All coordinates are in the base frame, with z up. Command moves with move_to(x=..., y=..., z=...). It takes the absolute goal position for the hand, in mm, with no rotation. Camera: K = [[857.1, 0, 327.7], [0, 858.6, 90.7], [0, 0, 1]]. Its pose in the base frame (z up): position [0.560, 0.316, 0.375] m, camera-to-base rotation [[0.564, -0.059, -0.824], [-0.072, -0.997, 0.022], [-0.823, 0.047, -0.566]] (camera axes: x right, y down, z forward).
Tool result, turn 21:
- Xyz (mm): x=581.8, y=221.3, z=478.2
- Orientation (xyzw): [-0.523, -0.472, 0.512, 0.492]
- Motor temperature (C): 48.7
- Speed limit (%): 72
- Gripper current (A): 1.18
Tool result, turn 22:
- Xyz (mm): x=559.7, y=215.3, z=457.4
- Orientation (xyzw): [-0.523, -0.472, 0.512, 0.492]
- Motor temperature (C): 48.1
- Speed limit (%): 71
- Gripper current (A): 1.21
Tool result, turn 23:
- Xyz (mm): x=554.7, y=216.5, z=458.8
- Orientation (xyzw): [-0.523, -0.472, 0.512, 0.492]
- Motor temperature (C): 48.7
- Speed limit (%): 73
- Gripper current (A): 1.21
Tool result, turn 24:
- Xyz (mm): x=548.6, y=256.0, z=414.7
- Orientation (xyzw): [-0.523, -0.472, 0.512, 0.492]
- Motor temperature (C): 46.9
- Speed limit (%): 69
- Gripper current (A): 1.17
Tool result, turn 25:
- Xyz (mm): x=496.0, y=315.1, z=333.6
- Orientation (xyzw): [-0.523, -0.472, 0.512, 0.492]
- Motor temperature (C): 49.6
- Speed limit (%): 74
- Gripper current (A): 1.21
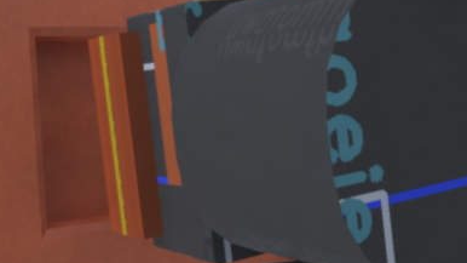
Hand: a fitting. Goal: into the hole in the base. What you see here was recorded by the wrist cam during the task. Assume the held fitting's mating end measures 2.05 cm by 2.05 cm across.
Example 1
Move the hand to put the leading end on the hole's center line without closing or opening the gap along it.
move_to(x=496.0, y=315.1, z=334.5)
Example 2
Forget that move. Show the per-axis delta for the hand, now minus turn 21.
x=-85.8, y=93.8, z=-144.6
